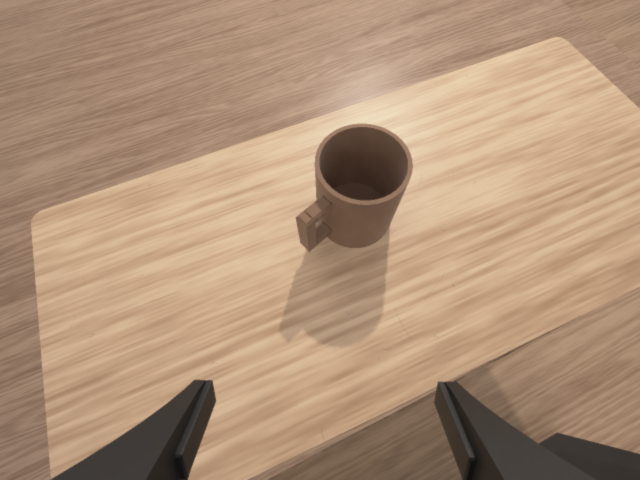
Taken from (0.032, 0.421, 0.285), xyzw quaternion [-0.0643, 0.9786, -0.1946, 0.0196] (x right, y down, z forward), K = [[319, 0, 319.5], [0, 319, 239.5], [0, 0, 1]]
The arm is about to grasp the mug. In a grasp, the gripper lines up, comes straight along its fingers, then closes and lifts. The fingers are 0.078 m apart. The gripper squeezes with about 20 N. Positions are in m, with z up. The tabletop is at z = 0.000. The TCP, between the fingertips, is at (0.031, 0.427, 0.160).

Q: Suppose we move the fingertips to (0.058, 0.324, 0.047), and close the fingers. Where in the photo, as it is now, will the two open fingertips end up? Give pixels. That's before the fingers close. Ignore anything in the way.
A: (259, 239) and (356, 239)

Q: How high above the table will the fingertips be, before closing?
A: 0.047 m

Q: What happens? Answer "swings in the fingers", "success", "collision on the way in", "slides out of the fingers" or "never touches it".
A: slides out of the fingers
